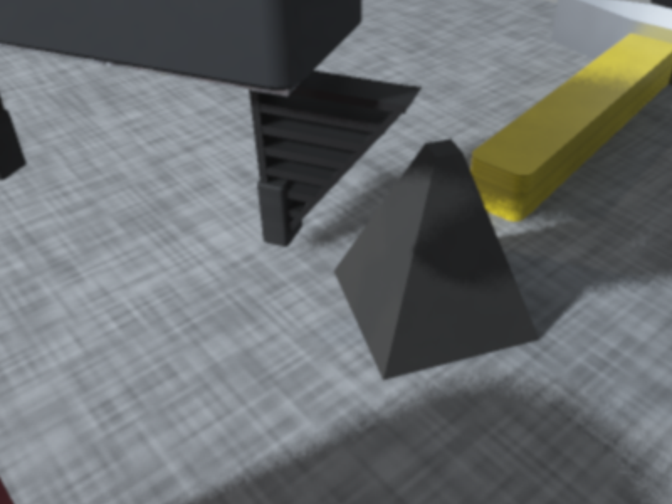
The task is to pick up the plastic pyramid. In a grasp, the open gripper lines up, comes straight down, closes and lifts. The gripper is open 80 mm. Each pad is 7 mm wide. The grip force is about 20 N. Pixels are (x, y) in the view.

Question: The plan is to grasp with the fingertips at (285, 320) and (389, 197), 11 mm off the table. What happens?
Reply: It slips out as the fingers close.
